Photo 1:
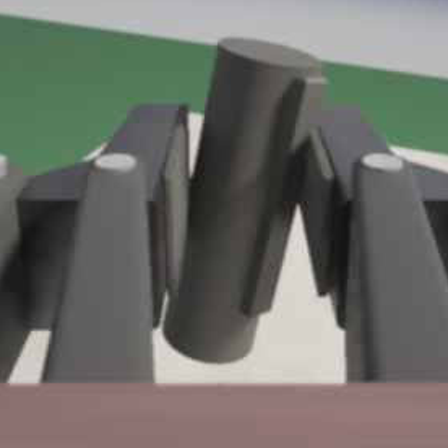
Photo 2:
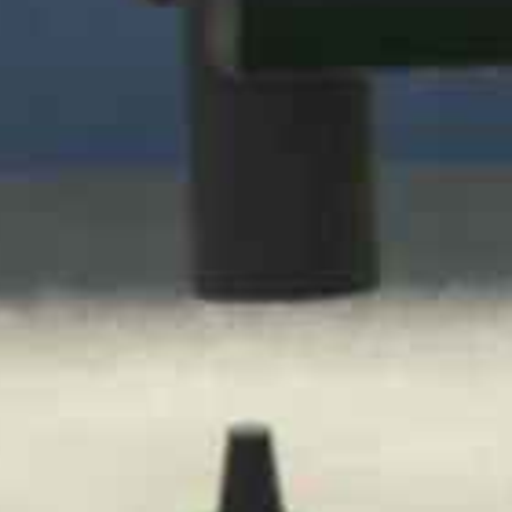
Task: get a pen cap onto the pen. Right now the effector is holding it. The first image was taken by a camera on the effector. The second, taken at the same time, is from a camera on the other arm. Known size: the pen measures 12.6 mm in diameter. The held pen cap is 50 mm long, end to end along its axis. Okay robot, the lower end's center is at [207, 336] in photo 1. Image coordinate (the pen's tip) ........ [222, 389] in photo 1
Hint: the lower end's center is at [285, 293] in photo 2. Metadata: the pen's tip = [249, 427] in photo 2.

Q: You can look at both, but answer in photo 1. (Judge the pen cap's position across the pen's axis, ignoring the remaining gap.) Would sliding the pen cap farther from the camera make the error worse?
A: No

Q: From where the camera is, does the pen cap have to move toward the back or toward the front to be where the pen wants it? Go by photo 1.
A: back

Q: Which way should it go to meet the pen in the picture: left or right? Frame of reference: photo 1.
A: Right

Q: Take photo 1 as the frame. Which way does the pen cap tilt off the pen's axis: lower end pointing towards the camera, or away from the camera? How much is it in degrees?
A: 0°

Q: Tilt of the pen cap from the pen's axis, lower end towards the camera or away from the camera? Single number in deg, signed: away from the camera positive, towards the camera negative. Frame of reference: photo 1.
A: 0

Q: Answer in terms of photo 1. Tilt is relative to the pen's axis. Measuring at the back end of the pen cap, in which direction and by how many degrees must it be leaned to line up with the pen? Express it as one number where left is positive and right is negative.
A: +6°

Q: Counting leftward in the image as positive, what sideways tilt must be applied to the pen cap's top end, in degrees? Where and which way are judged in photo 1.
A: 6°
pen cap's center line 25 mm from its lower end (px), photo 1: [236, 203]
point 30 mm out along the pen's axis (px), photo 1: [239, 238]
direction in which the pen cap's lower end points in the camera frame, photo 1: [-0.20, 0.93, 0.30]
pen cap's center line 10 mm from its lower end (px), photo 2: [281, 174]
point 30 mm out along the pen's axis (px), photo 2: [245, 79]
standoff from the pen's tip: 12.3 mm
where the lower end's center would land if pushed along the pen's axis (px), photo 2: [287, 435]
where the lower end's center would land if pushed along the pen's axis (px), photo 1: [201, 395]
